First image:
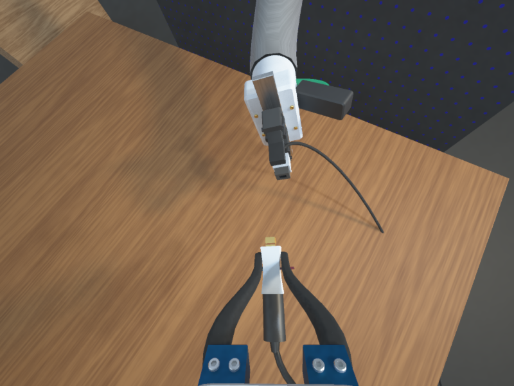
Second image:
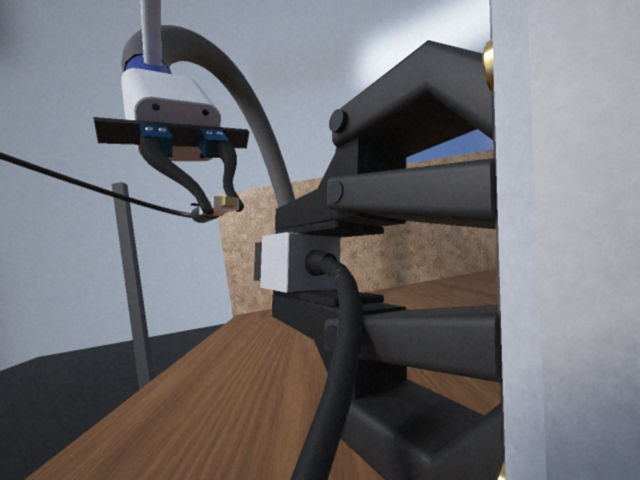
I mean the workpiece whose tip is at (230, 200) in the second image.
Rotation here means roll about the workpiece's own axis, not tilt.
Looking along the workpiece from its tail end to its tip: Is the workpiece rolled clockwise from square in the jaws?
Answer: no
